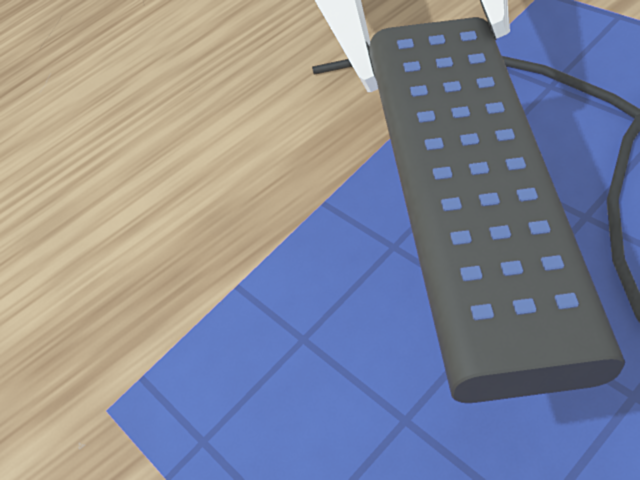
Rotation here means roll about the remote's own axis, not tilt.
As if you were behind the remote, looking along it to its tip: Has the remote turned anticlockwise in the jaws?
yes
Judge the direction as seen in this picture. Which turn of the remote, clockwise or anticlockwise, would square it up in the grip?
anticlockwise
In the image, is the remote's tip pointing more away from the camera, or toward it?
toward
